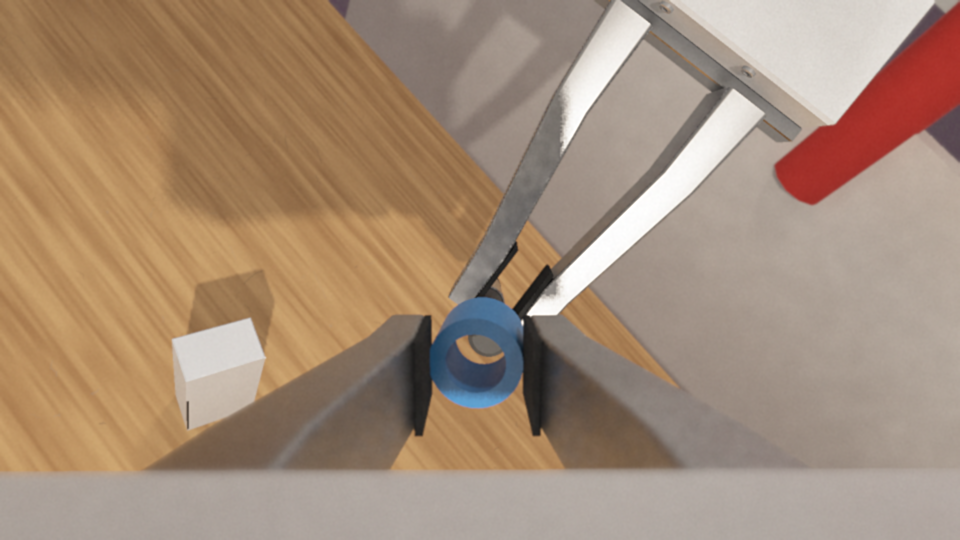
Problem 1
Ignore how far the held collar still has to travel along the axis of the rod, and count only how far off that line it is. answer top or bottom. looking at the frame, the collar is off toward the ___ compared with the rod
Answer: top
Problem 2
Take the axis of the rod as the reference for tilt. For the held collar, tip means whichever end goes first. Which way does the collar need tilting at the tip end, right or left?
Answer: Left
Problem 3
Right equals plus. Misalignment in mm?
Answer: -2.3 mm
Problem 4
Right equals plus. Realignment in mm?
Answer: 2.3 mm
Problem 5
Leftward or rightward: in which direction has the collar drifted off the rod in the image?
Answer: Leftward
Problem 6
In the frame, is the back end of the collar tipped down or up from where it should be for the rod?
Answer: down
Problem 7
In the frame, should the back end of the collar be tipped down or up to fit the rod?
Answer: up
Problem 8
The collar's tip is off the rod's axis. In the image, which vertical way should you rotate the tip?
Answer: Down
